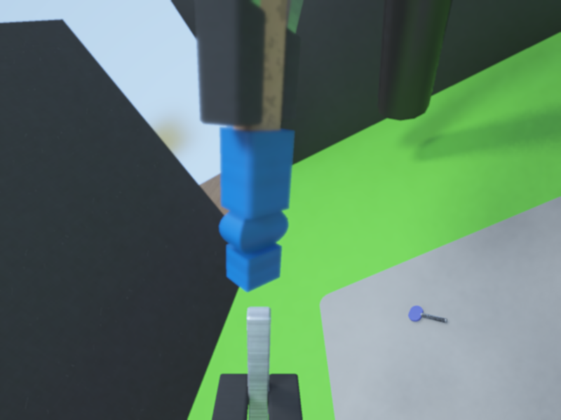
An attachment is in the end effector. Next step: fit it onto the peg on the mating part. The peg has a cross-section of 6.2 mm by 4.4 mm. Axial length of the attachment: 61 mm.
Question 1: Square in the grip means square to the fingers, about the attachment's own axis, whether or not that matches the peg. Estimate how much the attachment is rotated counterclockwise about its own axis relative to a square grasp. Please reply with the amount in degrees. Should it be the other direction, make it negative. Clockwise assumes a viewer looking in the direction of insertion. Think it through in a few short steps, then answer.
Across its leading end, its midline runs from (235, 284) to (269, 270)
Square in the fingers, that would run from (243, 288) to (262, 267)
So it's rolled about 27° clockwise
Final answer: -27
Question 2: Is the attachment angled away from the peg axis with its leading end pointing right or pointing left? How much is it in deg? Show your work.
Leading end at (253, 277)
50 mm back along its center line: (259, 40)
If it were straight, that would be at (252, 36)
The difference has a component of 6.8 px right
At about 5.78 px/mm, that's 6.8 / 5.78 = 1.2 mm
Its rear end leans asin(1.2 / 50) = 1° that way, so its leading end points left
Final answer: left, 1°
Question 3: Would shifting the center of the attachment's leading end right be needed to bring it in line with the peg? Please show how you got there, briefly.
Leading end at (253, 277), peg at (259, 311)
Gap along the axis ≈ 10.7 mm
Pushed straight on, it lands at (253, 310)
Its miss has a component of 5.4 px left
Scale that way ≈ 3.88 px/mm
Offset = 5.4 / 3.88 = 1.4 mm
Final answer: yes
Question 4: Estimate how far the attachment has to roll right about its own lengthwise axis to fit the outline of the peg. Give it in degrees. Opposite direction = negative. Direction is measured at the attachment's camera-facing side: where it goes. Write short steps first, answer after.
Across its leading end, its midline runs from (235, 284) to (269, 270)
Matched to the peg, that would run from (232, 276) to (274, 277)
So it's rolled about 41° right
Final answer: -41
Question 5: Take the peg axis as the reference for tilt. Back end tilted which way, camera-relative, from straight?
Away from the camera.
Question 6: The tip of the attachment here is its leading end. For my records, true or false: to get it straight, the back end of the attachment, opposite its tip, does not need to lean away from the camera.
True
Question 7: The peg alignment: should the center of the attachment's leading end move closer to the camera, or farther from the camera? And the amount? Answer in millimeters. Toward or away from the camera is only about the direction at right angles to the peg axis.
closer, 0.6 mm
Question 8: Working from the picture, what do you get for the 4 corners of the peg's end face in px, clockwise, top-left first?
(249, 306), (269, 307), (269, 316), (248, 316)
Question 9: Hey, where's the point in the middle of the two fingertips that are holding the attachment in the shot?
(256, 121)
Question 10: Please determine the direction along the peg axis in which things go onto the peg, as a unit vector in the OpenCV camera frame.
[-0.03, 0.90, 0.44]
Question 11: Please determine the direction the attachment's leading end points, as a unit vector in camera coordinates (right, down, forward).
[-0.05, 0.93, 0.36]
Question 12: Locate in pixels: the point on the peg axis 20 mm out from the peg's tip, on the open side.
(259, 245)
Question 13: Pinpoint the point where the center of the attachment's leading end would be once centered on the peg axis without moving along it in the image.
(259, 278)
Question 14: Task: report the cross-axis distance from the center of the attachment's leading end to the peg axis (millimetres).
1.5 mm
